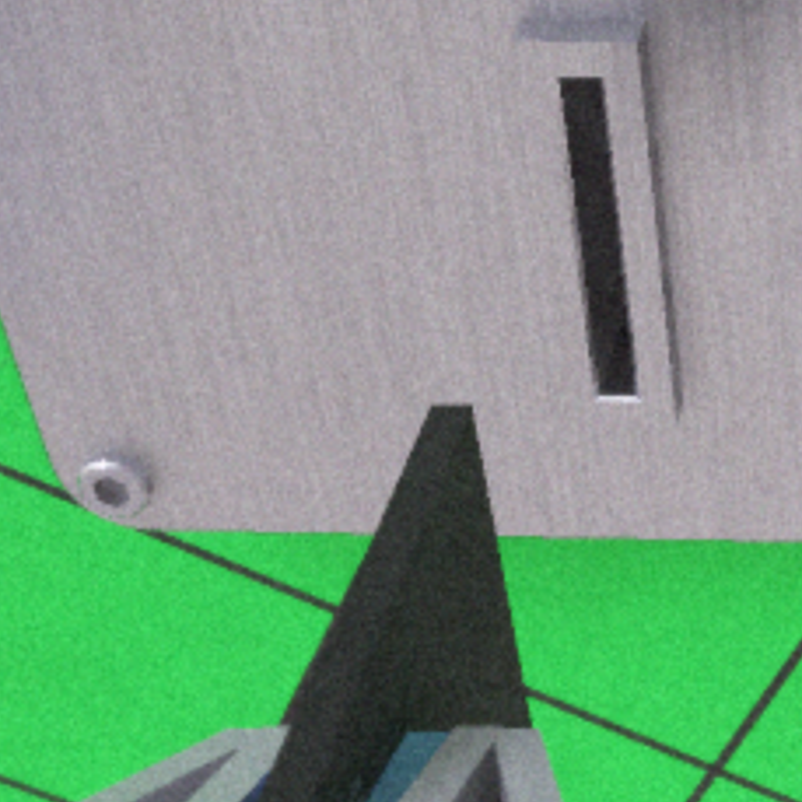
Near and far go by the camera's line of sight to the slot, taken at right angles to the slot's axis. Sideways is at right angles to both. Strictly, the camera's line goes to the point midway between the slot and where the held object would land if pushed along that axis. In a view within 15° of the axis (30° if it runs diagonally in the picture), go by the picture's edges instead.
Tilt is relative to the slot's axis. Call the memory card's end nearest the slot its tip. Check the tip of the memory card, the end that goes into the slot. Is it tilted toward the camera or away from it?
Away from it

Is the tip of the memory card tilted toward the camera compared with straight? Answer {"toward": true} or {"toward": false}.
{"toward": false}

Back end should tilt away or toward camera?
away
